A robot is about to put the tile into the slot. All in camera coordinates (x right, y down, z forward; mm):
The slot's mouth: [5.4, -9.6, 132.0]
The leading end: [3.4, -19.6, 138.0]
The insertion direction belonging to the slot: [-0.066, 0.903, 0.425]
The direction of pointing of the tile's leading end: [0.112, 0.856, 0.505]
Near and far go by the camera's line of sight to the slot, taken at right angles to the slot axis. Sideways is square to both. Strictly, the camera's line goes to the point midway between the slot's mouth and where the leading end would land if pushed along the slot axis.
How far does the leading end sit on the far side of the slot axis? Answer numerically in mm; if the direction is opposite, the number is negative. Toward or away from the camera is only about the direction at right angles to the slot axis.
9.5
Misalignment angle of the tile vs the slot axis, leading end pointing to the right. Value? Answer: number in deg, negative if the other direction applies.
10
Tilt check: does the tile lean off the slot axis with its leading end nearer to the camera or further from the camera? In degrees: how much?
6° further
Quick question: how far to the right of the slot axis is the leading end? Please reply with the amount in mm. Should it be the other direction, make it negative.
-3.0
